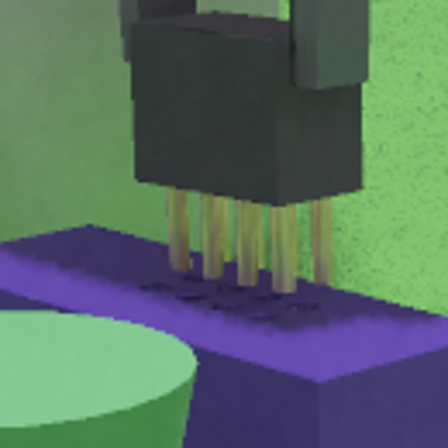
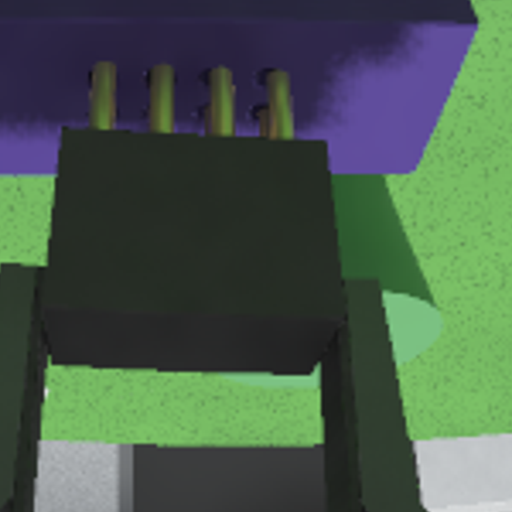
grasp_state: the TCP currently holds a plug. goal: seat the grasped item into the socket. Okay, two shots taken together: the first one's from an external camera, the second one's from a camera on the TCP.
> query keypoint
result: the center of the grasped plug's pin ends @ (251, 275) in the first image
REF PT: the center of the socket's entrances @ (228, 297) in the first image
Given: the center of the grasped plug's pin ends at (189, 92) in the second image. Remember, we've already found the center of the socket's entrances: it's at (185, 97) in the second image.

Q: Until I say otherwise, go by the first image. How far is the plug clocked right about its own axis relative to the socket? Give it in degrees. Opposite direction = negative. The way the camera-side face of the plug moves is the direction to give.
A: -2

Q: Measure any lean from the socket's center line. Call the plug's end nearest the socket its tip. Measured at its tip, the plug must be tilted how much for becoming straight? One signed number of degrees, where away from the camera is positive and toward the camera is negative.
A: +2°

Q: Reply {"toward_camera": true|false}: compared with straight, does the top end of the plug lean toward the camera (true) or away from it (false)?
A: {"toward_camera": false}

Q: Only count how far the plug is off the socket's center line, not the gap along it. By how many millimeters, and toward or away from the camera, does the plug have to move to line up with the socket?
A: 3 mm toward the camera.

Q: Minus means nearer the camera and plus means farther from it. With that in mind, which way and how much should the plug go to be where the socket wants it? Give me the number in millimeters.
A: -3 mm

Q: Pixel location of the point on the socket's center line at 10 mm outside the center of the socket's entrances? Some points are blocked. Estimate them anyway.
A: (228, 232)

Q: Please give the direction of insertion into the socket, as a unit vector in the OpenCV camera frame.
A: [-0.02, 0.97, 0.22]

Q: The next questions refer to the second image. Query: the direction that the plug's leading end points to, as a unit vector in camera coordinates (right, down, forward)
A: [0.04, -0.77, 0.64]

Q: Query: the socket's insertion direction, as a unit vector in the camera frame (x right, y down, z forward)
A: [-0.01, -0.77, 0.64]

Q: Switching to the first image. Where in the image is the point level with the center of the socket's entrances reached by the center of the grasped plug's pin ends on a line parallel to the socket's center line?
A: (251, 292)

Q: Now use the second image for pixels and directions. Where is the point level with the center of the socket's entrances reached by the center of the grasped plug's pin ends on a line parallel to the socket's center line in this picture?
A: (188, 78)

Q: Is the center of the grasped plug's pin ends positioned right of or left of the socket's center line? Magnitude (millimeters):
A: right, 1 mm
